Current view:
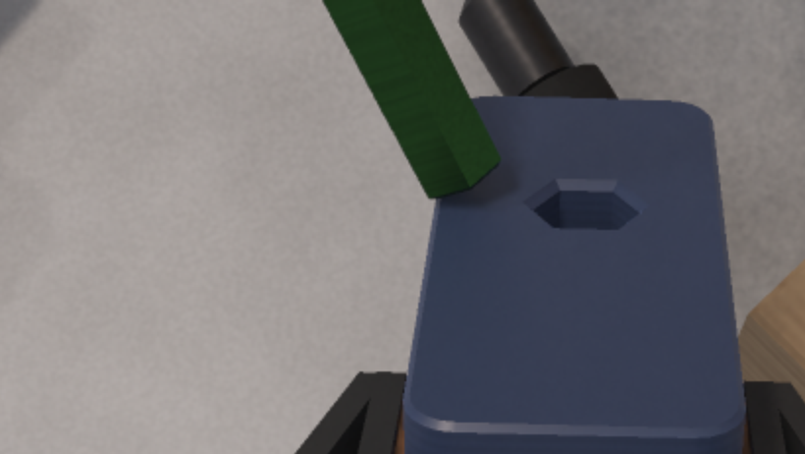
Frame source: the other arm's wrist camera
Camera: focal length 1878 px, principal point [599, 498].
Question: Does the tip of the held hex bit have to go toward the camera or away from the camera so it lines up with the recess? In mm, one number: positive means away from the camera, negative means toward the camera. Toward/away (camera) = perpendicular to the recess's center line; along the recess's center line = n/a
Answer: -1.1
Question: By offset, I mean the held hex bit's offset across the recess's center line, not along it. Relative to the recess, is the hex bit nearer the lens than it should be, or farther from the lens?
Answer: Farther
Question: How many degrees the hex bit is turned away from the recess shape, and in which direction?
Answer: 13.2° clockwise
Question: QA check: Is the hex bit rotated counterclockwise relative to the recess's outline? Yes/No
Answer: No
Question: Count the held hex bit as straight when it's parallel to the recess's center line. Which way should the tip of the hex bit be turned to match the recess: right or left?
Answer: Left
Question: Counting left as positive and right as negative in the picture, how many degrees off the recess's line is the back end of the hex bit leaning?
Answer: 24.8°
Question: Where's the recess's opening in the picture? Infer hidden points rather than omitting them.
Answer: [586, 203]
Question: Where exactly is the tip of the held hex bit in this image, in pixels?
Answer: [462, 175]
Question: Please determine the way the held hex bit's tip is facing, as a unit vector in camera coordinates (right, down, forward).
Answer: [0.39, 0.74, 0.55]
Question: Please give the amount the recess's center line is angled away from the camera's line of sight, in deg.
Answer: 63.7°
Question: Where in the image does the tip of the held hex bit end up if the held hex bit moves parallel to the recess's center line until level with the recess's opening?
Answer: [462, 193]
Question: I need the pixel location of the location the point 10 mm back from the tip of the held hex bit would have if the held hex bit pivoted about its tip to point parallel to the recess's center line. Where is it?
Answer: [459, 1]
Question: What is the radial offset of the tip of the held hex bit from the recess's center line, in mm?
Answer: 7.0 mm
